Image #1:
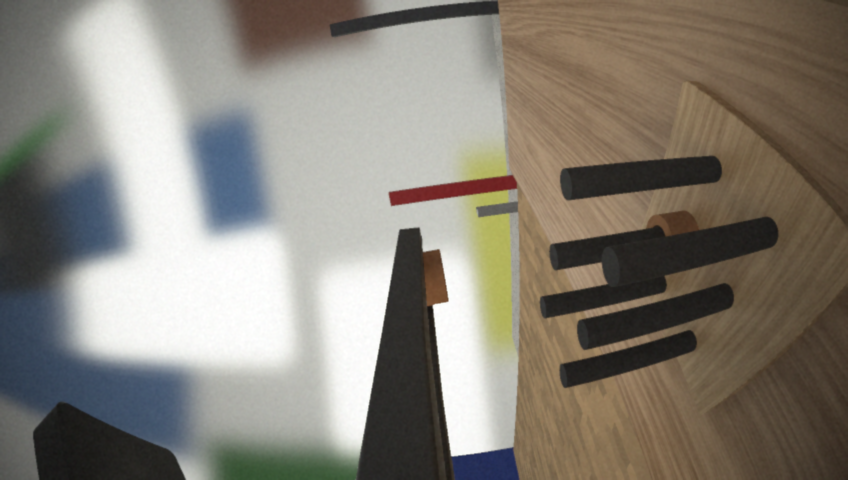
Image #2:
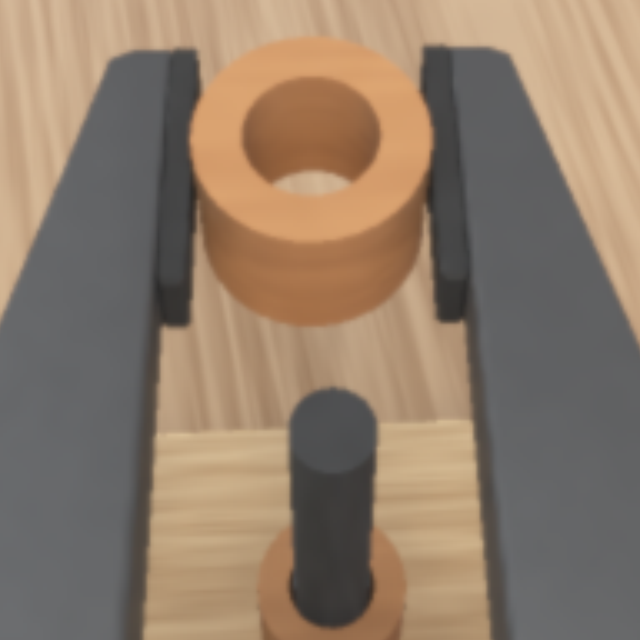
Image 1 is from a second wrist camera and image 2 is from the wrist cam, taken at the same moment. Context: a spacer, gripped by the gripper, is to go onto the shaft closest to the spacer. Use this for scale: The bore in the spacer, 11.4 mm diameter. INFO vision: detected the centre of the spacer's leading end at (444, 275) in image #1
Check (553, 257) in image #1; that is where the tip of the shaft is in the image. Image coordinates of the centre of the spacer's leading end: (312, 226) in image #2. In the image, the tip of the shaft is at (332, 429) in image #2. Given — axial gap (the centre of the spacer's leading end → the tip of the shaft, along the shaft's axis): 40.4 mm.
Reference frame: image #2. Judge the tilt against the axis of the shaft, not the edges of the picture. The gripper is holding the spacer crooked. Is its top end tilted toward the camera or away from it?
toward

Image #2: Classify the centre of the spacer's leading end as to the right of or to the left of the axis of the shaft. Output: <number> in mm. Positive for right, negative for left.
-1.9

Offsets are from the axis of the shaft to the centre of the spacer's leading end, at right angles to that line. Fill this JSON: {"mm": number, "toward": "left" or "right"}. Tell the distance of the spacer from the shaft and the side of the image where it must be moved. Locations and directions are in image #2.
{"mm": 1.9, "toward": "right"}

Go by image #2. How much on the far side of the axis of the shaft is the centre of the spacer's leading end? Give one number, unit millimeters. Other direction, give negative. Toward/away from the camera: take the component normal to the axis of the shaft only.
0.5

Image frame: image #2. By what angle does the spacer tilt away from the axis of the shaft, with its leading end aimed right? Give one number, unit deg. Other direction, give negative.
0.1

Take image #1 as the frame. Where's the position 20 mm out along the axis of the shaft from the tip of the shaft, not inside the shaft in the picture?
(500, 265)

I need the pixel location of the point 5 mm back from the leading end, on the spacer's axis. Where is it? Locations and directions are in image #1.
(430, 277)

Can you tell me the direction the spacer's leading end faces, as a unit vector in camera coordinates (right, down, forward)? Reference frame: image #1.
[0.98, -0.18, -0.01]

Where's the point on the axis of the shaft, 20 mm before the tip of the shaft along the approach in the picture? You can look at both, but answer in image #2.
(333, 341)

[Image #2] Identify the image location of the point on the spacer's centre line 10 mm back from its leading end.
(311, 168)

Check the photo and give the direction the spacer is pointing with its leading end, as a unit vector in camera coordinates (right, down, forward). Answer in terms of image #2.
[-0.01, 0.62, 0.79]

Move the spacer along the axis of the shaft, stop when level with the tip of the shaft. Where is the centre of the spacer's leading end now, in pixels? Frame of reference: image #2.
(315, 424)

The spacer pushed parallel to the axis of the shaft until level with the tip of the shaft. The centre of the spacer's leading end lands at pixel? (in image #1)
(552, 259)

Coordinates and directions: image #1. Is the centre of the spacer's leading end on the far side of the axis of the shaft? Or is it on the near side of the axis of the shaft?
far side
